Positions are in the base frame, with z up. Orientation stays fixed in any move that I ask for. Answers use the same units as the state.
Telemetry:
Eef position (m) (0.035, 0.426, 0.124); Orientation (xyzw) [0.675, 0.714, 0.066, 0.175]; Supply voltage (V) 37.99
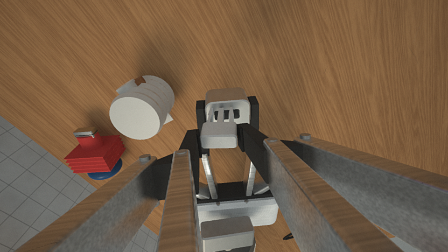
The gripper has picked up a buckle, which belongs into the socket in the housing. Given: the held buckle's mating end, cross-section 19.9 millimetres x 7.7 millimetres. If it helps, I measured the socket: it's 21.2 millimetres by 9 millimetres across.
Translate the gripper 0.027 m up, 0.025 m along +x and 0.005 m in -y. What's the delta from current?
(0.025, -0.005, 0.027)
